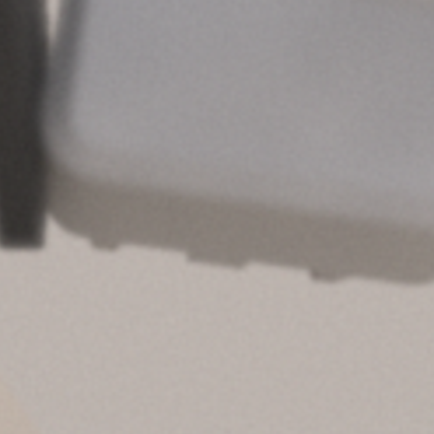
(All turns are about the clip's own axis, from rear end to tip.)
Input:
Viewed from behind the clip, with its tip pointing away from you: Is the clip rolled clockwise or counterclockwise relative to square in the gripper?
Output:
clockwise
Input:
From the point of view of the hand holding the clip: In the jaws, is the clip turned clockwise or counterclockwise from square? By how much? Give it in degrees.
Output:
clockwise, 7.9 degrees
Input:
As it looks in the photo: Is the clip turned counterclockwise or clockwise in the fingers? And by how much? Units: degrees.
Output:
clockwise, 7.9 degrees
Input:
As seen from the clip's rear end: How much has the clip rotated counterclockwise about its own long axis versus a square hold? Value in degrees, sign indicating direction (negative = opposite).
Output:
-7.9
